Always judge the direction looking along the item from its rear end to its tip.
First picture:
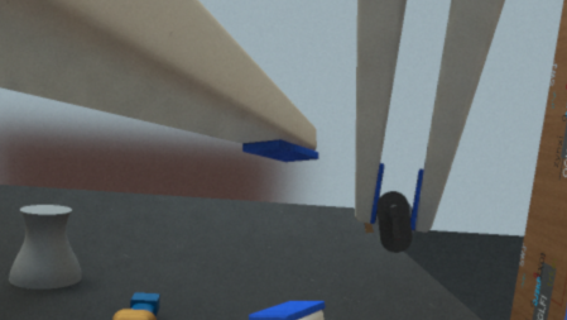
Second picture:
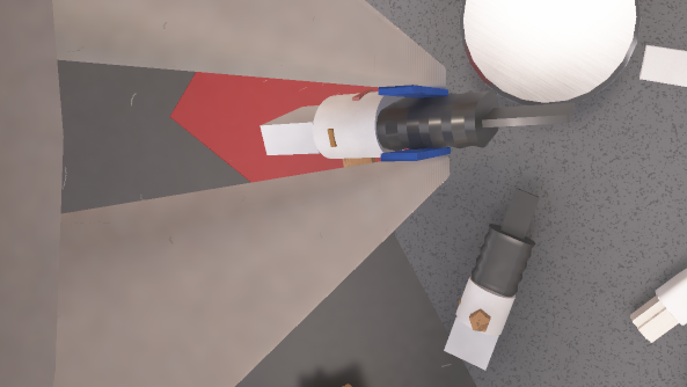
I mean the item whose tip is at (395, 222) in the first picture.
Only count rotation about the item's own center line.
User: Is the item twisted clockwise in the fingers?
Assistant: yes
